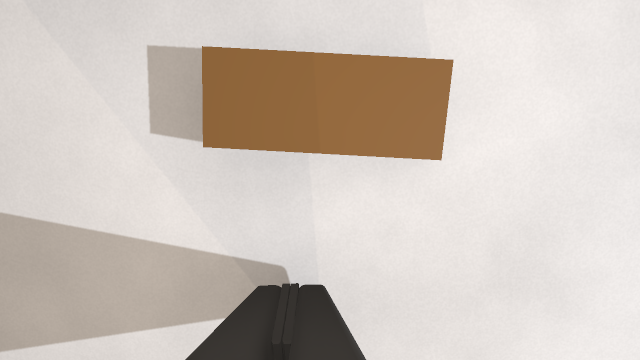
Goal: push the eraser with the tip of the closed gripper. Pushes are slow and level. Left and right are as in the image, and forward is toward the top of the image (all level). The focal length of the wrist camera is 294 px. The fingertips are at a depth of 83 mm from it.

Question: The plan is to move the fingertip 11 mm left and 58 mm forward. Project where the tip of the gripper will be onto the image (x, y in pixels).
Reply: (245, 89)

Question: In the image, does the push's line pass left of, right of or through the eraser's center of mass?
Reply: Left of it

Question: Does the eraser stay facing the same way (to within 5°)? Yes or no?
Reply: No

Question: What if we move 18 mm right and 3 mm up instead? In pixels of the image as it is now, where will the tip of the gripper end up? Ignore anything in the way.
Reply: (358, 310)
